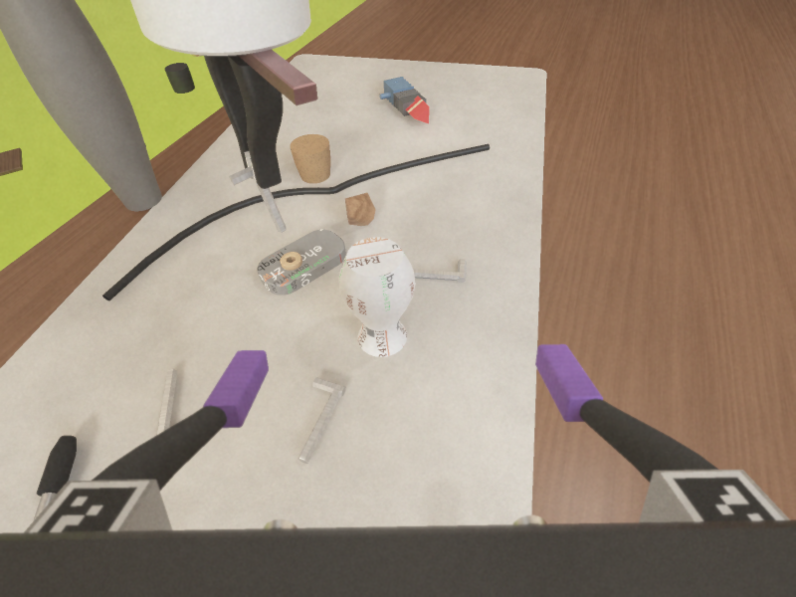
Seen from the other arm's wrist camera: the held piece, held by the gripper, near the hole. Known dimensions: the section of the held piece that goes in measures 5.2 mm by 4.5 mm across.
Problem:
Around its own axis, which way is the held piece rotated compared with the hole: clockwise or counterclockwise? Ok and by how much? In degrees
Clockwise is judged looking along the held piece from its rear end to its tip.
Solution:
Hard to tell from this view: somewhere between 34° clockwise and 6° counterclockwise. I'd look again from closer, or from another side.
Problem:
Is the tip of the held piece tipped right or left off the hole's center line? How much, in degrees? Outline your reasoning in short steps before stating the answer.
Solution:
Tip at (282, 230)
20 mm back along its center line: (268, 198)
If it were straight, that would be at (273, 200)
The difference has a component of 4.6 px left
At about 1.98 px/mm, that's 4.6 / 1.98 = 2.3 mm
Its rear end leans asin(2.3 / 20) = 7° that way, so its tip points right
So: Right, 7°
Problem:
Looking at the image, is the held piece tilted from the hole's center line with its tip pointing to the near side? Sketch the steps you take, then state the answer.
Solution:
If it were straight, the held piece would be seen about 52° from end-on
It's seen about 60° from end-on
Its rear end leans 60 - 52 = 8° to the far side, so its tip points to the near side
So: Yes
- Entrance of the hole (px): (290, 258)
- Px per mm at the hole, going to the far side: 1.2
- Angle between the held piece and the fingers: 14°
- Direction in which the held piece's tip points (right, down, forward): [0.19, 0.71, 0.68]
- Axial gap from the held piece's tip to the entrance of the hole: 21.7 mm
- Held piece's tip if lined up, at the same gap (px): (282, 230)
